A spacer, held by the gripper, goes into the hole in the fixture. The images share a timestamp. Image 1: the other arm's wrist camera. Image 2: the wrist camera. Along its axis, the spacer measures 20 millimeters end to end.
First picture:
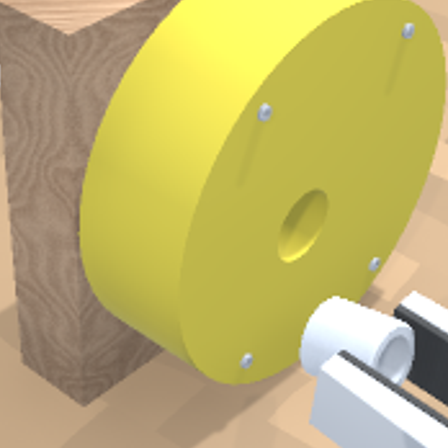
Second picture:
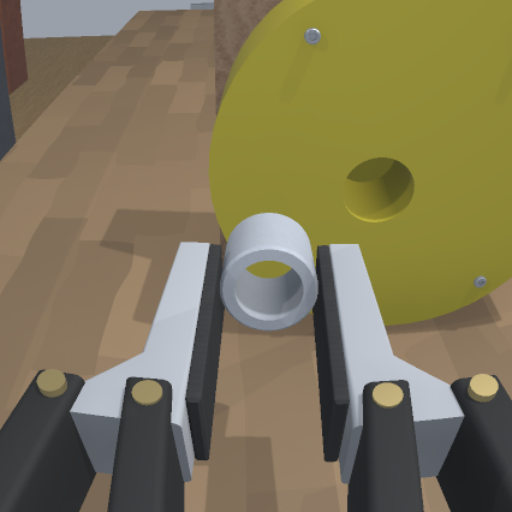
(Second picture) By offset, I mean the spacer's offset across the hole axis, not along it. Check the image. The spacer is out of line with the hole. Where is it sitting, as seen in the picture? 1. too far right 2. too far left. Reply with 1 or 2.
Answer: 2

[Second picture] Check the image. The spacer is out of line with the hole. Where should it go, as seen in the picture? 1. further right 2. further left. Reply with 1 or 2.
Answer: 1

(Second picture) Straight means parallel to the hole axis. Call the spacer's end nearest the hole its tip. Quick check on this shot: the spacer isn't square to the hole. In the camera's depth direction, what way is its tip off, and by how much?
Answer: Away from the camera, 11°

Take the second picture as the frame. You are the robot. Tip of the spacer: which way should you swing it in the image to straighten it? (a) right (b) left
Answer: a

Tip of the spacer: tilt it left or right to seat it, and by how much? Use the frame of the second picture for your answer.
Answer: Right by 3°

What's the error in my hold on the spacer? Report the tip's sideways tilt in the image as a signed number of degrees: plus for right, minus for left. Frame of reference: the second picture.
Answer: -3°

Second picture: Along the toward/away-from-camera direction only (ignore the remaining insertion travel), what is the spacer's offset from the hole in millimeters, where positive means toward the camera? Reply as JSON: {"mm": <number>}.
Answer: {"mm": 7.7}
